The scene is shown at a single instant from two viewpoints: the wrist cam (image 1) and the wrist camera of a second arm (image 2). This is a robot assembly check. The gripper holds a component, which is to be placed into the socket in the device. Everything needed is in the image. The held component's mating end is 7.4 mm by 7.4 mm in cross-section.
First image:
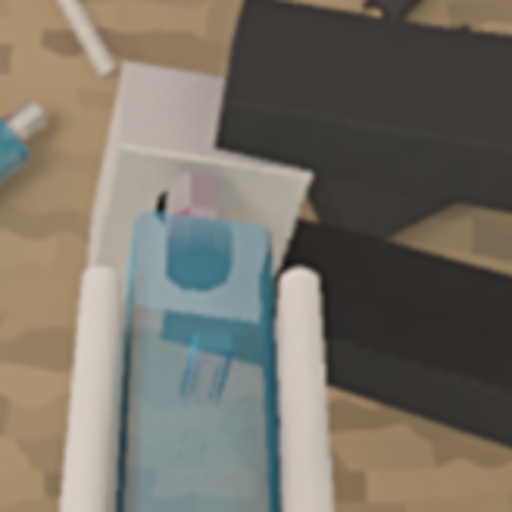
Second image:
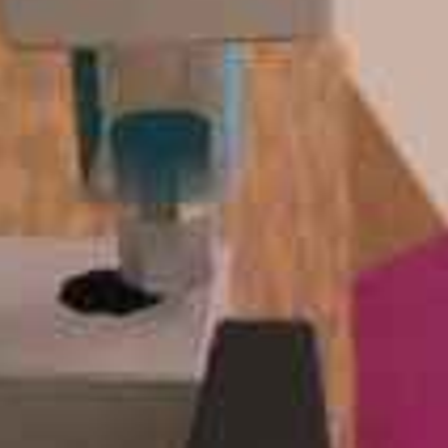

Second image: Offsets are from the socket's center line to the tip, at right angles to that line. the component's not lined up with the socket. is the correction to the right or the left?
to the left

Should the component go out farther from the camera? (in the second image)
Yes

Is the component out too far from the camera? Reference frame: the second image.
No
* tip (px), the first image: (198, 193)
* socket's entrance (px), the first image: (189, 210)
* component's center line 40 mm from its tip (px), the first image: (198, 468)
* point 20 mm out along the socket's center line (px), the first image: (188, 333)
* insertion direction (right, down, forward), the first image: [0.00, -0.71, 0.70]
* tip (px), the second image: (168, 273)
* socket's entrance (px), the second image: (111, 291)
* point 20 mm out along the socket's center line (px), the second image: (94, 53)
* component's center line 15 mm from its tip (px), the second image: (159, 96)
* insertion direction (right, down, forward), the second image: [-0.02, 0.85, 0.52]
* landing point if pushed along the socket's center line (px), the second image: (169, 293)
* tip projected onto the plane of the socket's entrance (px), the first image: (198, 183)
